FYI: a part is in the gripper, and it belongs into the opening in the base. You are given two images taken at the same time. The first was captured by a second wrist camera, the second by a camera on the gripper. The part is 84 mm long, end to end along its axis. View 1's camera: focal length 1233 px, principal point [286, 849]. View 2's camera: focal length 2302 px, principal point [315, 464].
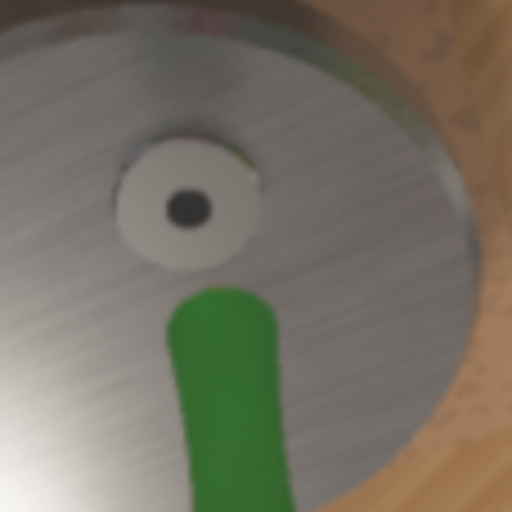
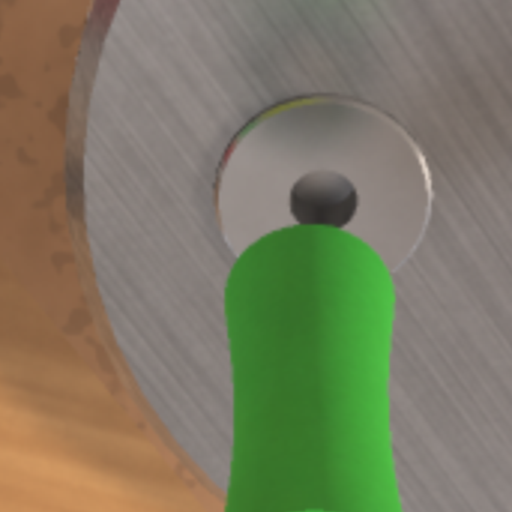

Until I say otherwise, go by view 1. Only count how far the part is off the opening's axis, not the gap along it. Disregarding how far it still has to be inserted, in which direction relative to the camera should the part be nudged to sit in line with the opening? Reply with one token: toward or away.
away
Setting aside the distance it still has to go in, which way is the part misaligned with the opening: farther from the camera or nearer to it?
Nearer
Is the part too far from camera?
No
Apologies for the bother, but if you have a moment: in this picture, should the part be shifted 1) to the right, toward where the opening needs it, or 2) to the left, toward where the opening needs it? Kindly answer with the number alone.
2
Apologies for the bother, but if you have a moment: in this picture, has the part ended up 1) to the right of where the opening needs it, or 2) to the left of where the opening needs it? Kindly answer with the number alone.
1
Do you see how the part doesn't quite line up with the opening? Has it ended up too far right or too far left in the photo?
It's ended up too far right.
